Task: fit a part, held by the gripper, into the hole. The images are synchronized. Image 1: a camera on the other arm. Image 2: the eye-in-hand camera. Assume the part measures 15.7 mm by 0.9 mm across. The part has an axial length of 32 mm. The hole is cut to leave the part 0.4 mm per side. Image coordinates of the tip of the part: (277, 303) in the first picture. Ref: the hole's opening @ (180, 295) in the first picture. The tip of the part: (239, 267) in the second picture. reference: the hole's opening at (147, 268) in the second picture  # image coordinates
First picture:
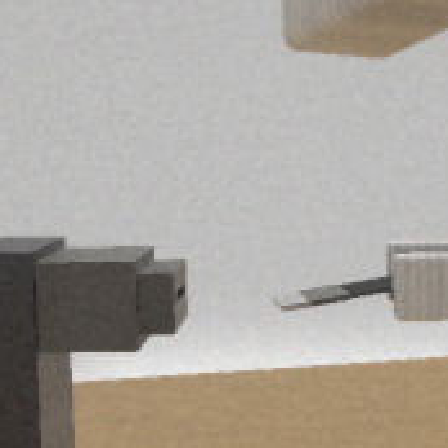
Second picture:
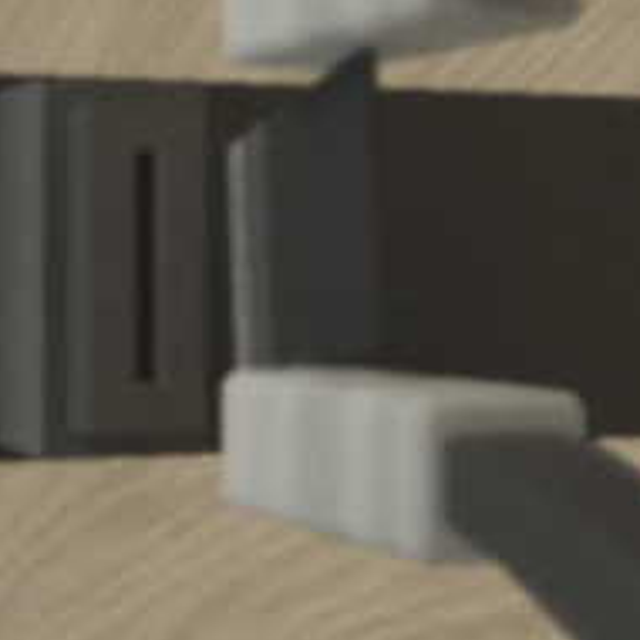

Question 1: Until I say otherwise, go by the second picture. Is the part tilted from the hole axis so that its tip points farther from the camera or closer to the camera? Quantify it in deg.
8° farther
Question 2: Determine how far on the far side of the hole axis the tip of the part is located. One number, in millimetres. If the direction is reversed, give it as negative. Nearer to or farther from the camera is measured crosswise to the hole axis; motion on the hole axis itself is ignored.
+1.5
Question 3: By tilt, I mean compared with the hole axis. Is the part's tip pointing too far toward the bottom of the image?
Yes
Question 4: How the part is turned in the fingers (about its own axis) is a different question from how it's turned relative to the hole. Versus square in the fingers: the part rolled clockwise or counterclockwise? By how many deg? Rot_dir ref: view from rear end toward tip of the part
1° counterclockwise
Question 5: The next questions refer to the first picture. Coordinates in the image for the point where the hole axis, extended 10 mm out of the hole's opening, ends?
(248, 294)
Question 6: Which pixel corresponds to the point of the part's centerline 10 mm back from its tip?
(343, 291)
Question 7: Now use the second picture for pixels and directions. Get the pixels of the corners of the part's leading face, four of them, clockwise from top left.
(228, 148), (241, 148), (250, 387), (236, 387)
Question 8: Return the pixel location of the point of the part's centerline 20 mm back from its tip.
(316, 224)
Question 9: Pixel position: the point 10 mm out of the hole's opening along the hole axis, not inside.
(195, 268)
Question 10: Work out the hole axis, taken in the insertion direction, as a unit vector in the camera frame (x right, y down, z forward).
[-0.39, 0.00, 0.92]
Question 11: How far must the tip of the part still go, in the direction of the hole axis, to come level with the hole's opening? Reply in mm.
14.2 mm
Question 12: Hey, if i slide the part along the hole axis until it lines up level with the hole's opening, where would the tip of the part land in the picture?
(167, 266)
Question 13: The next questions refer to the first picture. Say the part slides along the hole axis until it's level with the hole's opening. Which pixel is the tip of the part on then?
(181, 305)
